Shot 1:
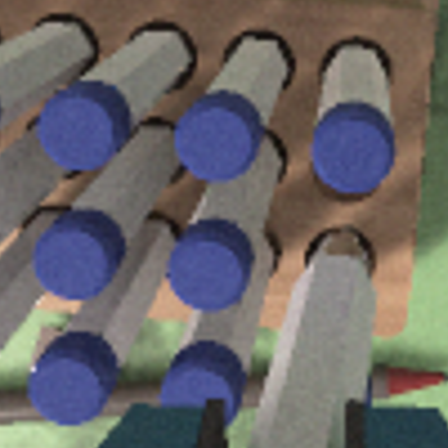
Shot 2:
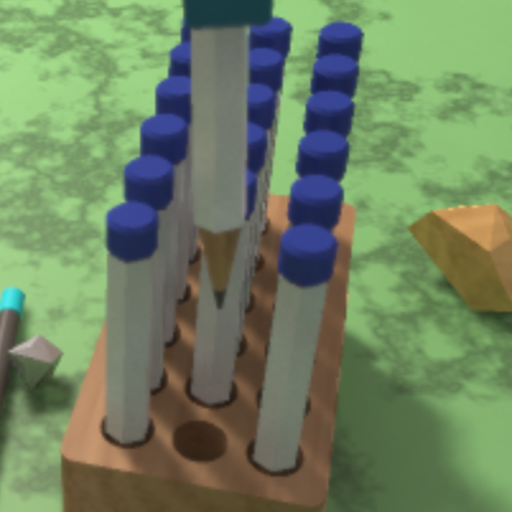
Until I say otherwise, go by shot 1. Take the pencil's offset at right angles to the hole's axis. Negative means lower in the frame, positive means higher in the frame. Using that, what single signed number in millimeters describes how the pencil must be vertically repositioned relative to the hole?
-1.6 mm

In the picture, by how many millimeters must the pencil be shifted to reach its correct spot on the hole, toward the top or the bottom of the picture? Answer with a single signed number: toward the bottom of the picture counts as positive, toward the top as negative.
+1.6 mm

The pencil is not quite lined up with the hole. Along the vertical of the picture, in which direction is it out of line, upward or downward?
Upward

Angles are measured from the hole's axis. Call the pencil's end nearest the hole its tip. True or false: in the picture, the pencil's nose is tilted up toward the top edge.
True

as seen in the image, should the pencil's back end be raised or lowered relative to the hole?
it should be raised.

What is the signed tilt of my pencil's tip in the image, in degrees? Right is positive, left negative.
4°

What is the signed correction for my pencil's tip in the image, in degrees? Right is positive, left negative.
-4°

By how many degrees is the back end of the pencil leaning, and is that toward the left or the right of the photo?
4°, toward the left.
